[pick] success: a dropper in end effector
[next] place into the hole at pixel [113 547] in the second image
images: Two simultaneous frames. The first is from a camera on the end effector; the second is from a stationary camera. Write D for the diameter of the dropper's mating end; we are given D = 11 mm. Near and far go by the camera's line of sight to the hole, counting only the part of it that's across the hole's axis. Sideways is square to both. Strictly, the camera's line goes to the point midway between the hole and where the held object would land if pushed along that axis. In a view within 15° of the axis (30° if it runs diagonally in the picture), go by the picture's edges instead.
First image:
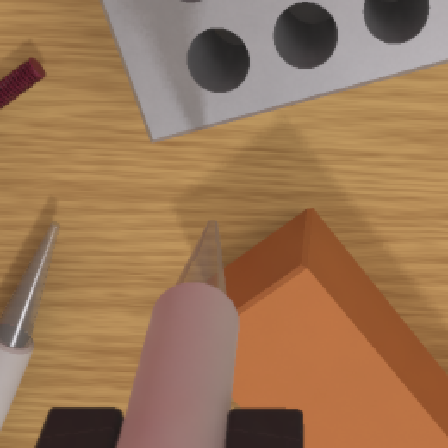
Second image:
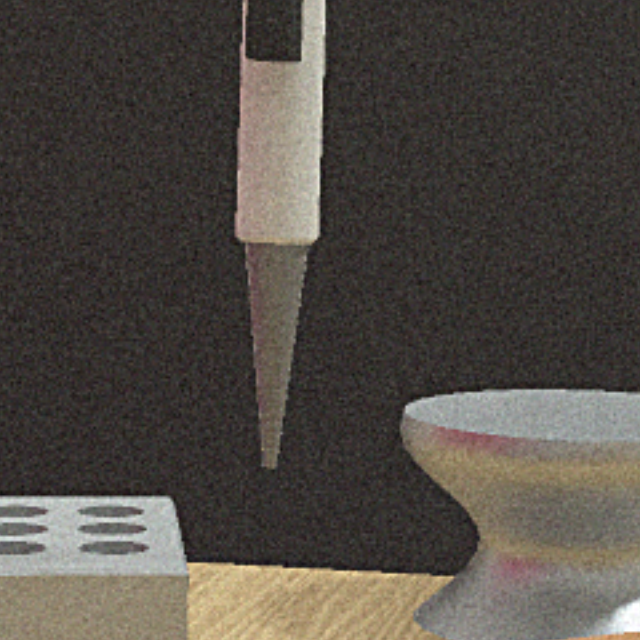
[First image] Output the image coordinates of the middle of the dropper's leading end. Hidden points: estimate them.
(212, 225)

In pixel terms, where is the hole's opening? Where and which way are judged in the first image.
(218, 61)

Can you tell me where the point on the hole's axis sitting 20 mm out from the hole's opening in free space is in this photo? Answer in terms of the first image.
(205, 89)

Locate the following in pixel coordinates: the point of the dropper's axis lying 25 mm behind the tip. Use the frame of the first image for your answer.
(202, 280)

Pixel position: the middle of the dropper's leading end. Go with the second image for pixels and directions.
(269, 466)

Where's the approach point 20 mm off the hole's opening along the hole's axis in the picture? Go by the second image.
(116, 436)

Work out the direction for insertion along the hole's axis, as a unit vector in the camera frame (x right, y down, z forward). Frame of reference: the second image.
[-0.04, 0.99, 0.10]

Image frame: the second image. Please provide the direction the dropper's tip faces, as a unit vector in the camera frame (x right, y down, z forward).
[-0.04, 1.00, 0.05]

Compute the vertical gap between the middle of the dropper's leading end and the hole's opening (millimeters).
15.9 mm

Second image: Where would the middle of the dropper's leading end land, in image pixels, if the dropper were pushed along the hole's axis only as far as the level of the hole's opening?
(267, 555)

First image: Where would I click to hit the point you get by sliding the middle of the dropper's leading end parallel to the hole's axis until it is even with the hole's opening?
(221, 195)

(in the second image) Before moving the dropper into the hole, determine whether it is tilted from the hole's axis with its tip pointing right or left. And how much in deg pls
0 degrees

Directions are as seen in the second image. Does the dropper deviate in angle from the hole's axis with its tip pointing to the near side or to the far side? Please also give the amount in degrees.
Near side, 3 degrees

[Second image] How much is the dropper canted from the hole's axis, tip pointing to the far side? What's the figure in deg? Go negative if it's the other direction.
-3

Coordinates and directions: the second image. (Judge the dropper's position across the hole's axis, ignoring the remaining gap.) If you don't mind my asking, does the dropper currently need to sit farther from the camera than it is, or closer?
farther

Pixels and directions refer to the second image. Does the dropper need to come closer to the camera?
No.

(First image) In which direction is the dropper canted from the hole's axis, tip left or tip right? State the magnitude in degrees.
Left, 3 degrees

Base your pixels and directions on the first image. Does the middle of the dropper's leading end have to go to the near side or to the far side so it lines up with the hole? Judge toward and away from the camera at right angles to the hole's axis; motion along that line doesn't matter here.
Near side

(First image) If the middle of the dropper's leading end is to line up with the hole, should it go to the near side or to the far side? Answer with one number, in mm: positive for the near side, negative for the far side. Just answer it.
+25.7
